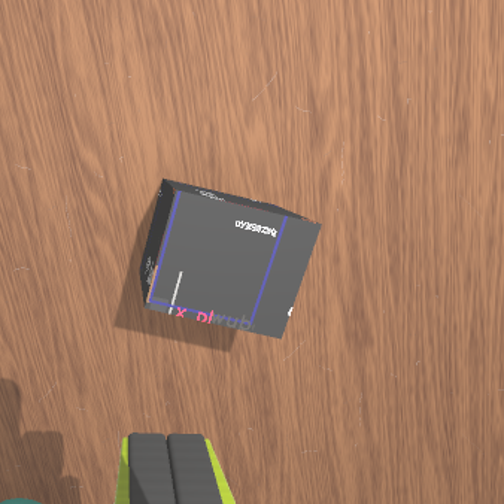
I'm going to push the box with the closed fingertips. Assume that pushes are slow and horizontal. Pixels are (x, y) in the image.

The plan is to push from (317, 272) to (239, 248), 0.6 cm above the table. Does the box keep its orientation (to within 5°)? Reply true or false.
true

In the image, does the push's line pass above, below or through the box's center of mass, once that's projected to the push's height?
Through it
